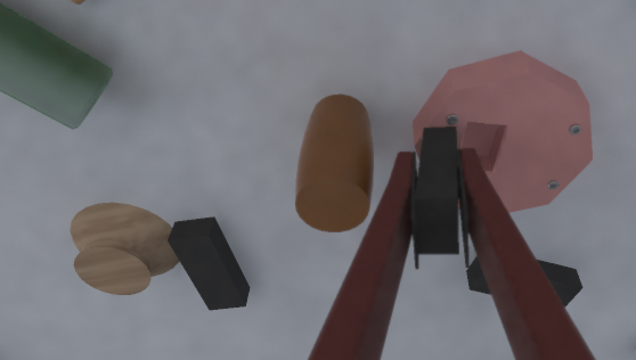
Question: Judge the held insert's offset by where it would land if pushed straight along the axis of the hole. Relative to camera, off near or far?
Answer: Near
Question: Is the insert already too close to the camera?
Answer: Yes
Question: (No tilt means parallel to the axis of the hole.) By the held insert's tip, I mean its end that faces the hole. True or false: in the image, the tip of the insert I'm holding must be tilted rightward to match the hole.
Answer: False
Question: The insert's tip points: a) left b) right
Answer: b
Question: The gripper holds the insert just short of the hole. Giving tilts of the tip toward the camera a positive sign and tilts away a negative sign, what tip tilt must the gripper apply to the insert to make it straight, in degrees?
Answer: +13°
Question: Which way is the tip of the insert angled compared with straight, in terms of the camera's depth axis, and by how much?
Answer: Away from the camera, 13°
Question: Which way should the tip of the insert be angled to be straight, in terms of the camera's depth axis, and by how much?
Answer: Toward the camera, 13°
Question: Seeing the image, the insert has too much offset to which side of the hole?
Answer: The left
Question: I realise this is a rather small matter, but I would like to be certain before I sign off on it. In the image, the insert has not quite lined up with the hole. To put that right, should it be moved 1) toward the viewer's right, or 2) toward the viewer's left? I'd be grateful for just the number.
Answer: 1
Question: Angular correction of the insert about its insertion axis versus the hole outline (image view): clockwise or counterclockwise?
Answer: clockwise
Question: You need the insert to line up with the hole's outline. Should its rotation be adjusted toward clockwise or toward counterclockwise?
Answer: It should be adjusted toward clockwise.
